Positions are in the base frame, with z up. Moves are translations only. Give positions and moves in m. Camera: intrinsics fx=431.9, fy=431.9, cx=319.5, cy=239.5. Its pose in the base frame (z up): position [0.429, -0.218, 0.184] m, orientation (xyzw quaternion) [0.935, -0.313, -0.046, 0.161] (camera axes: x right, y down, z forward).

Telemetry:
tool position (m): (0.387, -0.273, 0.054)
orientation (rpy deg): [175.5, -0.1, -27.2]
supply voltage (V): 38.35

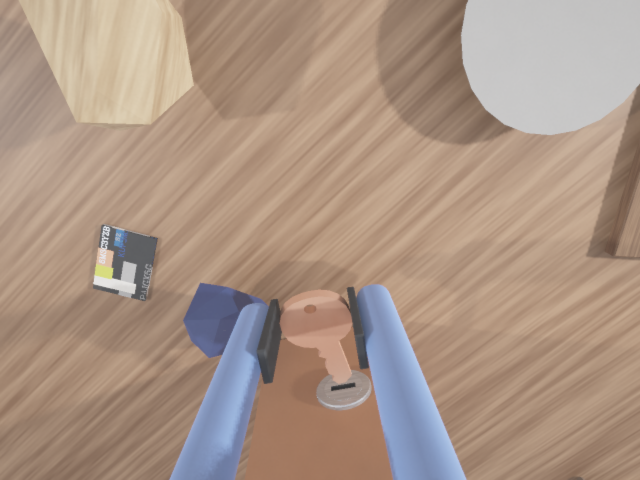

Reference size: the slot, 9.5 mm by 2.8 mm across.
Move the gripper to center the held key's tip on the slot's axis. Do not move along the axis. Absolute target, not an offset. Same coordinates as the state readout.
(0.387, -0.273, 0.052)
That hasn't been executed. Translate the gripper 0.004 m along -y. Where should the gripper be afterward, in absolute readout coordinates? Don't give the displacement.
(0.387, -0.277, 0.054)
